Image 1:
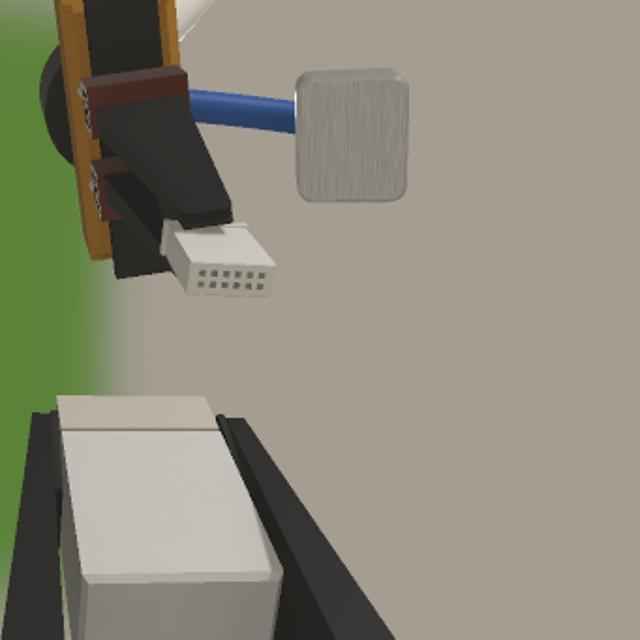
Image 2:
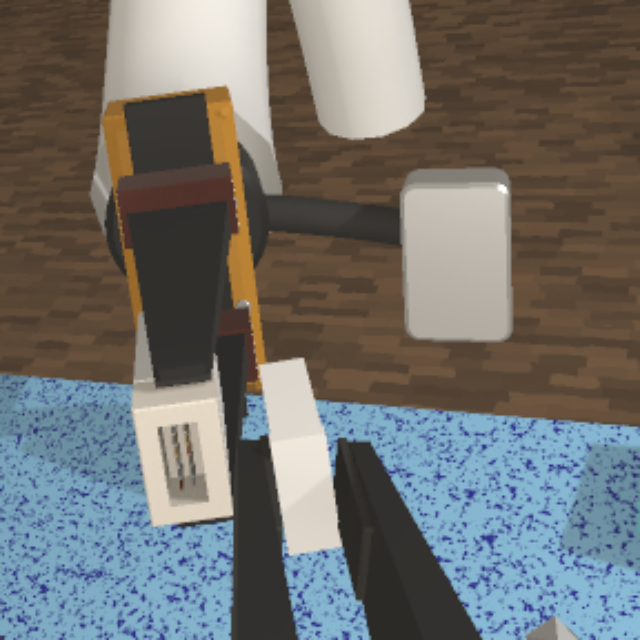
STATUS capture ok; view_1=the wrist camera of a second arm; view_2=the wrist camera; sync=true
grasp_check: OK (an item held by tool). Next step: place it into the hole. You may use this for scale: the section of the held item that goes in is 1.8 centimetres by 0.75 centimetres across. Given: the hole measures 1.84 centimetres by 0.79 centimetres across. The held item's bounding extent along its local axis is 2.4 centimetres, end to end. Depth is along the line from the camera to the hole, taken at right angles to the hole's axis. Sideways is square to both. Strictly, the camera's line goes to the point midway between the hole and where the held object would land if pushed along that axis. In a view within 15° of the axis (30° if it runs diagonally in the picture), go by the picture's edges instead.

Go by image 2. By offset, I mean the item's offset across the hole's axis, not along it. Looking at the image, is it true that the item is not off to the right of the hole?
No
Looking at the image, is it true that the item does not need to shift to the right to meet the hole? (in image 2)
Yes
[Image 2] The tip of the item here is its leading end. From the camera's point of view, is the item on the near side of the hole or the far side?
The near side.
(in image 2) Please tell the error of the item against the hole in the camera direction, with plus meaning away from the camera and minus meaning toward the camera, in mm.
-25 mm
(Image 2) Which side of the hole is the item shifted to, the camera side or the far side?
The camera side, 25 mm.
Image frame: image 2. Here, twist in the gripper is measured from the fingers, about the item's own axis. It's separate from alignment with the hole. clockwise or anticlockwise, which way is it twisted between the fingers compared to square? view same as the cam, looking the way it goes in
anticlockwise
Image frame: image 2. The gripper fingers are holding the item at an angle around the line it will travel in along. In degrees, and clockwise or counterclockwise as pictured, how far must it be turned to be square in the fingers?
12 degrees, clockwise
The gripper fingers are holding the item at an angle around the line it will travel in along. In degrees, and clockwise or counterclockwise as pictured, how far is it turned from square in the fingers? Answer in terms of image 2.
12 degrees, counterclockwise
